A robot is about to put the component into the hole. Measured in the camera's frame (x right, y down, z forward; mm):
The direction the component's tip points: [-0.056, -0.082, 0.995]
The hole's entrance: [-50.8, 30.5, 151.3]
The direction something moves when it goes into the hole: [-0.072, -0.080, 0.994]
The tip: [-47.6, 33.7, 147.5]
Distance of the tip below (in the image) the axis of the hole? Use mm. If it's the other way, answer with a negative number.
+2.9
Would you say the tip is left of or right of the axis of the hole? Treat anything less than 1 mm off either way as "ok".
right
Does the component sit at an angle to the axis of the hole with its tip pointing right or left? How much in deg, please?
right, 1 degree
